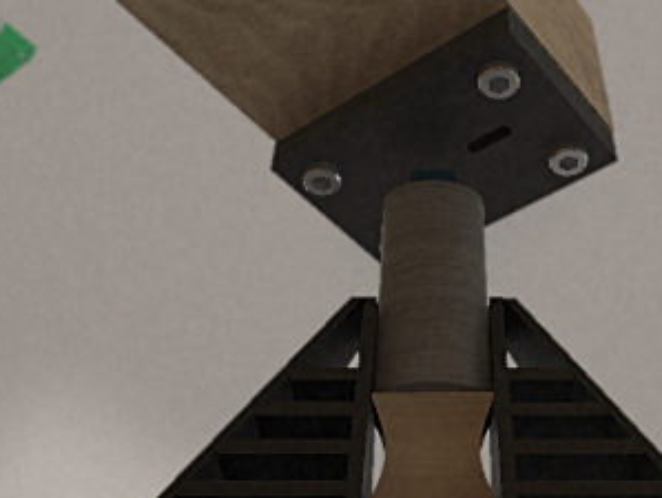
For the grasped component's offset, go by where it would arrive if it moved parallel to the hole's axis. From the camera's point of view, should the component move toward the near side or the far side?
Toward the near side.
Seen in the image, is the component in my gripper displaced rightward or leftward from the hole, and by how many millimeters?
Leftward, 8.1 mm
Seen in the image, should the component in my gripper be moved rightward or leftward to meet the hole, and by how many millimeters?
Rightward, 8.1 mm
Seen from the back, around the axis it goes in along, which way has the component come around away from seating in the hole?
Clockwise
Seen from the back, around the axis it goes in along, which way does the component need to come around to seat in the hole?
Counterclockwise
